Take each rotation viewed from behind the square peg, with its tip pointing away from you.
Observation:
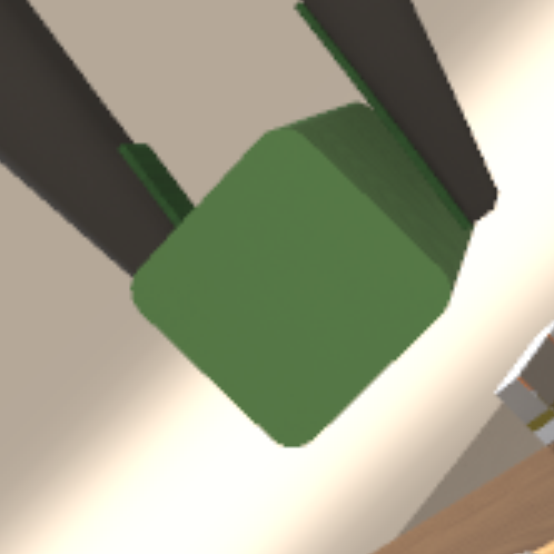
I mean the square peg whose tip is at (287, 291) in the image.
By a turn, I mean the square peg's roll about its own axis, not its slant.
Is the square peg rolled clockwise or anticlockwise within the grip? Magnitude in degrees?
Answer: 9 degrees clockwise
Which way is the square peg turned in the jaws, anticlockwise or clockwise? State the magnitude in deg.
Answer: 9 degrees clockwise
